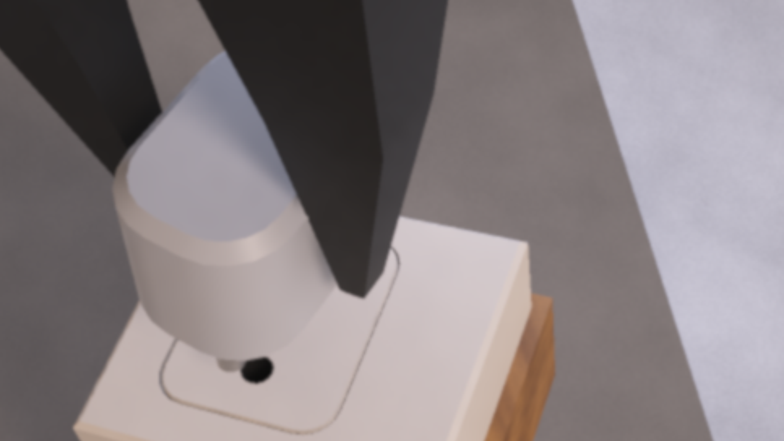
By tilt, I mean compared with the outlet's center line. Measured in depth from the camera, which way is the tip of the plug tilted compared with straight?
Away from the camera

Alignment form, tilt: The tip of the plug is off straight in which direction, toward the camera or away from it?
The tip is off straight by 3.3° away from the camera.

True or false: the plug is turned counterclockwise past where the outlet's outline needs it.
False

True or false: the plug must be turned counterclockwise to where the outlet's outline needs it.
True

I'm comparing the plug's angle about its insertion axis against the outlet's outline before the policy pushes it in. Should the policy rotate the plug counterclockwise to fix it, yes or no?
Yes.

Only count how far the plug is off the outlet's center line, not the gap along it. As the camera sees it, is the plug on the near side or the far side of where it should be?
the near side

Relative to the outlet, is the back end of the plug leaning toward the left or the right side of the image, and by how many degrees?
Toward the right side, 5.9 degrees

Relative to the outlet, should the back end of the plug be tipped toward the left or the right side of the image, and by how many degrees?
Toward the left side, 5.9 degrees

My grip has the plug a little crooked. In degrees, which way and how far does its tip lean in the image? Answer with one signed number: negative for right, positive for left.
5.9°

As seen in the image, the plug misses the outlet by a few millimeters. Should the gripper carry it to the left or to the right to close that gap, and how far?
To the right, 1.7 mm

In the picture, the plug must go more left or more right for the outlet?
More right

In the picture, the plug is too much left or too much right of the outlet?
Too much left
